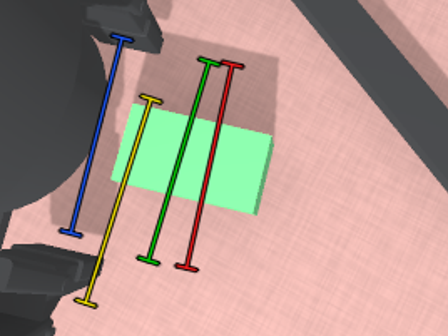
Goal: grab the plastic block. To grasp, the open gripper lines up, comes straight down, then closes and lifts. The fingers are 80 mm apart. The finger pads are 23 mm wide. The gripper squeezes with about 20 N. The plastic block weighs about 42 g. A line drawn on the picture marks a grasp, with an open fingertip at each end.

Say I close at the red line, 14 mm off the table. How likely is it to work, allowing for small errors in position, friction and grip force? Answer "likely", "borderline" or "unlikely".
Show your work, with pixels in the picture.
Open fingertips: [186, 267] and [232, 64]
Way in: clear.
The fingers overlap it by 16 mm from their tips.
Width at the pads: 28 mm
Once gripped, the pads press on it head-on.
Weight: about 42 g
Center of mass: [197, 161], 5 mm horizontally from the middle of where it's gripped
The pads can hold that.
Answer: likely
